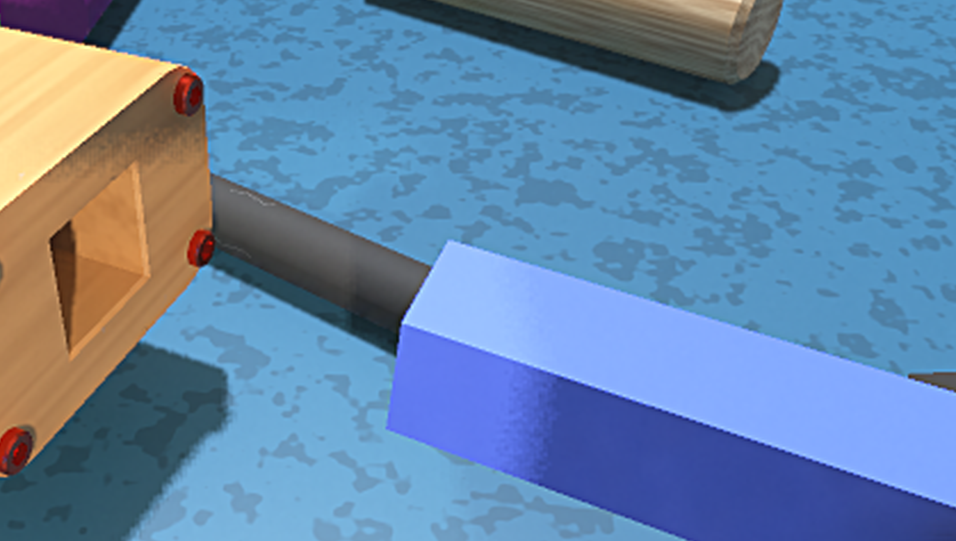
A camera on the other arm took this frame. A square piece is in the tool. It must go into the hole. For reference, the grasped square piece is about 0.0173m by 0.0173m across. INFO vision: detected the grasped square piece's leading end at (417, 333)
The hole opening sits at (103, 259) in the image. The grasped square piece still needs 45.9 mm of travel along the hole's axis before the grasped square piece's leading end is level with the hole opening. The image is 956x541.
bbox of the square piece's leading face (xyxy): [385, 239, 448, 429]
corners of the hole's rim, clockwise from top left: (52, 240), (135, 165), (147, 276), (72, 355)
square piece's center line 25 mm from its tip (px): (624, 402)
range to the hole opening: 16.0 cm
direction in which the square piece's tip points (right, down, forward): [-0.90, -0.28, 0.34]
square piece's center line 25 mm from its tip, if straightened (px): (625, 395)
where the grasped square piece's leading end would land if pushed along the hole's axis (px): (106, 241)
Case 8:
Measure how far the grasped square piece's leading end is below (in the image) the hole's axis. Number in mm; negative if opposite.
-2.6
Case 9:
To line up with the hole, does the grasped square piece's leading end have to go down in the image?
yes
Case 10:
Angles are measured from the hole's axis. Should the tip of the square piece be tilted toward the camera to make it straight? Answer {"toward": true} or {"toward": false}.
{"toward": false}
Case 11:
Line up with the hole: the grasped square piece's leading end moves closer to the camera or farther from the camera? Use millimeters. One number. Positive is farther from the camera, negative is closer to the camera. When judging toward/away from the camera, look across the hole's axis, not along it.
0.7
